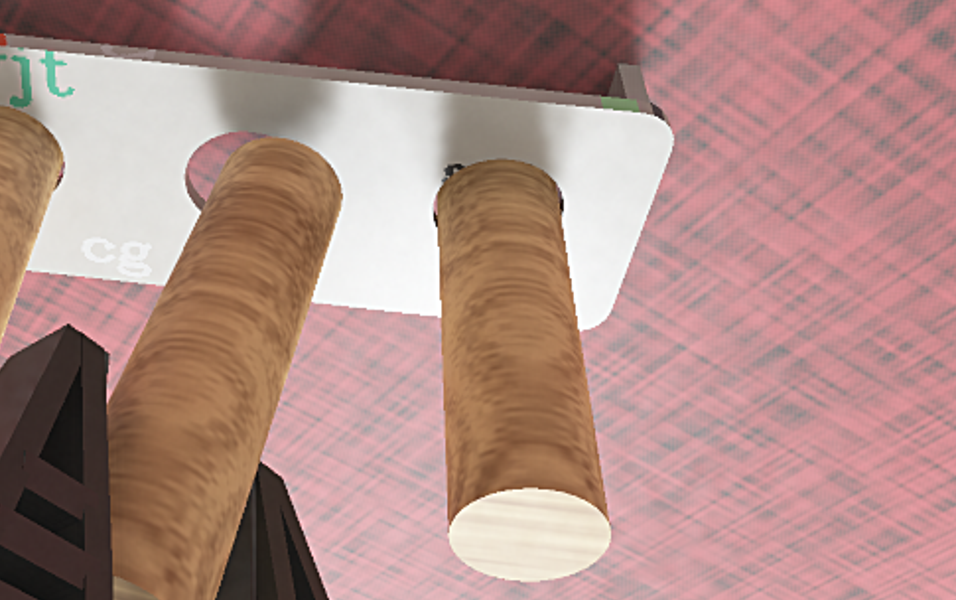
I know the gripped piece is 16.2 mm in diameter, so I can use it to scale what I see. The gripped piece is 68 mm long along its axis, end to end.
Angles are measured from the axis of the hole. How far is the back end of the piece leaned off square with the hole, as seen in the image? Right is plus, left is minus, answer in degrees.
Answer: -9.0°
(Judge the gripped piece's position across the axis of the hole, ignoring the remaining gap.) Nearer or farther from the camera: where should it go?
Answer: farther
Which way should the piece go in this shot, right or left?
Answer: It should go left.
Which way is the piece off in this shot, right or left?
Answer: It's off to the right.
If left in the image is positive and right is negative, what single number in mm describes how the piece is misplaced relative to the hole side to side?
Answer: -4 mm
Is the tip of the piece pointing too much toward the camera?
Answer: No
